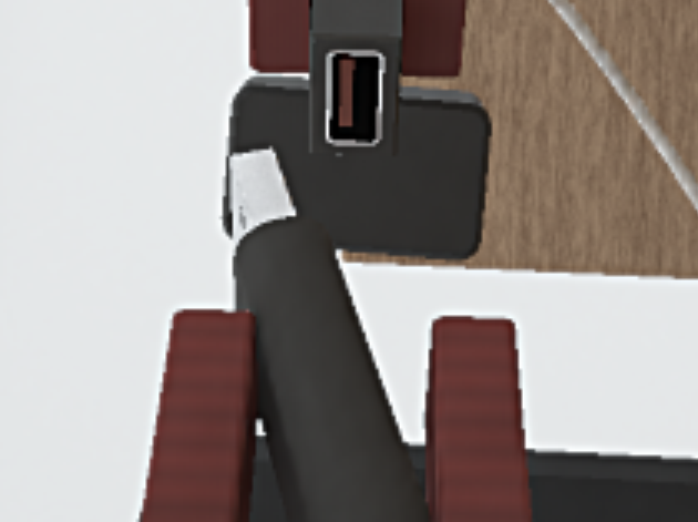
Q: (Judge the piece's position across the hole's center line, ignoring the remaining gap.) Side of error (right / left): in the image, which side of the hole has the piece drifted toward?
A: Left

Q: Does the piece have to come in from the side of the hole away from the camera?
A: Yes

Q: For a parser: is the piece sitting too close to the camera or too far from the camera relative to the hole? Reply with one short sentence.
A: It is too far from the camera.

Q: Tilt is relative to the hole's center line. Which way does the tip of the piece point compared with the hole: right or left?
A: Left
